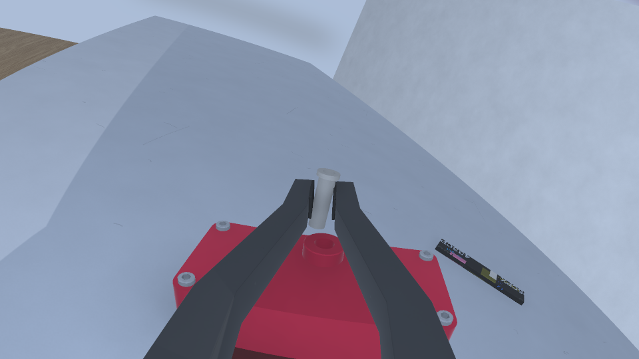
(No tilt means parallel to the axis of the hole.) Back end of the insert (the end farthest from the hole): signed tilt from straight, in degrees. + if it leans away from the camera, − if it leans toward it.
4°

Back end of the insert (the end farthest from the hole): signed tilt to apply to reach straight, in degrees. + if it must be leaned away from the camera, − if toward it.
-4°

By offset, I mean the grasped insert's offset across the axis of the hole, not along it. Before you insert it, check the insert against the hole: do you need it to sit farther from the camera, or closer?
Closer

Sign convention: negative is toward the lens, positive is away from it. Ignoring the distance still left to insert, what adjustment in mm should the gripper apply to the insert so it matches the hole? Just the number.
-11

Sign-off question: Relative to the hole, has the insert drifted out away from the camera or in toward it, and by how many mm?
Out away from the camera, 11 mm

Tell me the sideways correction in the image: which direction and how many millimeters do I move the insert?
Right, 4 mm

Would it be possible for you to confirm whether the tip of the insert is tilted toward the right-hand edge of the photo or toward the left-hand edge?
It is tilted toward the left-hand edge.
